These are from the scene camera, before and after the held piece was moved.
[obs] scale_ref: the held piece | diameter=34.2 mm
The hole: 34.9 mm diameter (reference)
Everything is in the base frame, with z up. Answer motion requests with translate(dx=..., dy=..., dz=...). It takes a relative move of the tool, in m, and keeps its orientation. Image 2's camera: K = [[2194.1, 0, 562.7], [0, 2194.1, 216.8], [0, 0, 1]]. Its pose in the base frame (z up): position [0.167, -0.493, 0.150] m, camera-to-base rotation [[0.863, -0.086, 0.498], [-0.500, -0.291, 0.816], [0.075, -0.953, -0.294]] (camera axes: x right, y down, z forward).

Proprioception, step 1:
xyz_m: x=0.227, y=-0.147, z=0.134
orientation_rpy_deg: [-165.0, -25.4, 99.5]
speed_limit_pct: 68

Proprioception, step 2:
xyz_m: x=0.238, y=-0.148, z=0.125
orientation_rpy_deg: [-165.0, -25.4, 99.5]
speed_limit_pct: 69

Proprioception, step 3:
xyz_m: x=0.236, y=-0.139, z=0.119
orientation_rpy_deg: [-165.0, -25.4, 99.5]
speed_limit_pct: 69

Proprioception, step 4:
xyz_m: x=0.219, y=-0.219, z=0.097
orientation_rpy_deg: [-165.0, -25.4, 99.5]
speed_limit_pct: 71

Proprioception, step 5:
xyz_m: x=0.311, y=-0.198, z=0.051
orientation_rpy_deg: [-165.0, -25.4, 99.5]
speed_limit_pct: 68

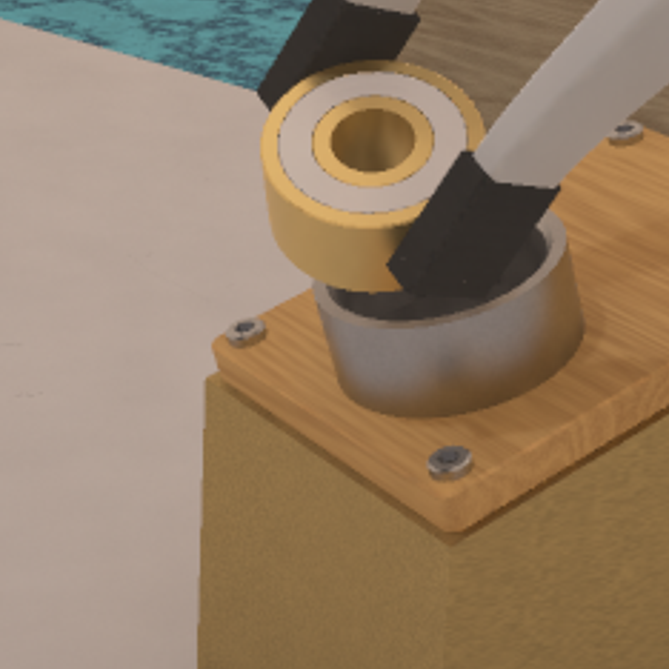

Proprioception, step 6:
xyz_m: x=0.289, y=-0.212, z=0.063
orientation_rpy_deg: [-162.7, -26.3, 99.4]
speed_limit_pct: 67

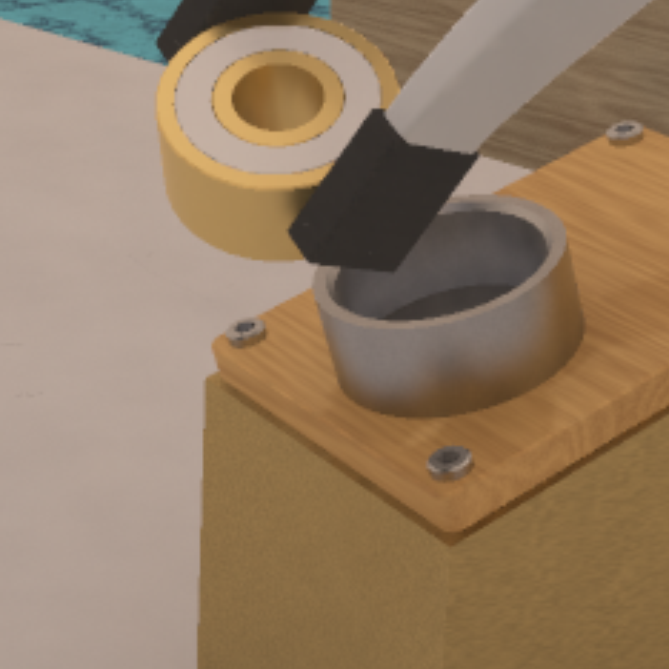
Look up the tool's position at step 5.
x=0.311, y=-0.198, z=0.051

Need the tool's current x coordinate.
0.289 m

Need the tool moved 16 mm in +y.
translate(dx=0.000, dy=0.016, dz=0.000)
